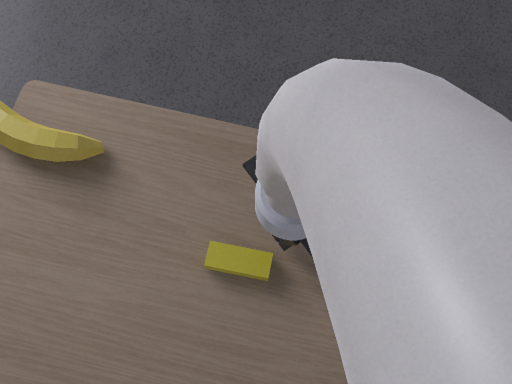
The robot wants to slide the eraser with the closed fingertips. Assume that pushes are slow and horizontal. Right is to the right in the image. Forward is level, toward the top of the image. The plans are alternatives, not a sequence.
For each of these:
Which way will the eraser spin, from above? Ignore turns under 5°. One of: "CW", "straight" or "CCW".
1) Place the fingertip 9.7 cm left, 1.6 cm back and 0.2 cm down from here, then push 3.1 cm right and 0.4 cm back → straight
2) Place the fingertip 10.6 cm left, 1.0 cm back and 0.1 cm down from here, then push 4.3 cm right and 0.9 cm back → straight
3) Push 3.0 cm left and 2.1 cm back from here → CW
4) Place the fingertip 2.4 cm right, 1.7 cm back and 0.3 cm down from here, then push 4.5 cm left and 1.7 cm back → CW
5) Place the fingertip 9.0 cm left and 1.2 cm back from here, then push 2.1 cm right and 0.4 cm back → straight
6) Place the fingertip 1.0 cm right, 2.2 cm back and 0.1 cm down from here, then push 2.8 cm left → straight
